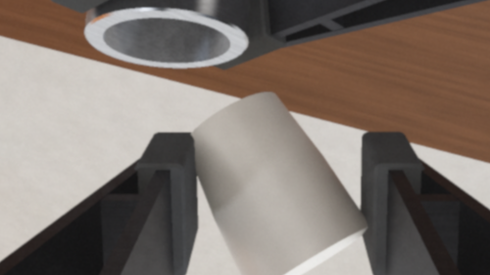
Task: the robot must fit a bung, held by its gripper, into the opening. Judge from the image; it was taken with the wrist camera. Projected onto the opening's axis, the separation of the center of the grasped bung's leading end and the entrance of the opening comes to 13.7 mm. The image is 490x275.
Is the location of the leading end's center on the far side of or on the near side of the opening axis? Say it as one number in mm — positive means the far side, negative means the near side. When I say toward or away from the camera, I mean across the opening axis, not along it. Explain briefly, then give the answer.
Leading end at (232, 121), opening at (167, 42)
Gap along the axis ≈ 13.7 mm
Pushed straight in, it lands at (234, 56)
Its miss has a component of 10.3 px to the far side
Scale that way ≈ 1.74 px/mm
Offset = 10.3 / 1.74 = 5.9 mm
So: 5.9
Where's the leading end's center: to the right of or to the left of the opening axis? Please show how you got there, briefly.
Leading end at (232, 121), opening at (167, 42)
Gap along the axis ≈ 13.7 mm
Pushed straight in, it lands at (234, 56)
Its miss has a component of 67.4 px right
Scale that way ≈ 5.07 px/mm
Offset = 67.4 / 5.07 = 13.3 mm
So: Right
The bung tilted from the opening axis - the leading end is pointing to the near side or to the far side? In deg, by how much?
Far side, 7°
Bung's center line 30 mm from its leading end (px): (311, 261)
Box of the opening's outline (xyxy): [102, 17, 230, 63]
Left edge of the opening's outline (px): (103, 39)
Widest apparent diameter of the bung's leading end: 104 px
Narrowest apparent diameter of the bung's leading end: 30 px
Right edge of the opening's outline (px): (230, 45)
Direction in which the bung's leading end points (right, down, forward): [-0.49, -0.79, 0.37]
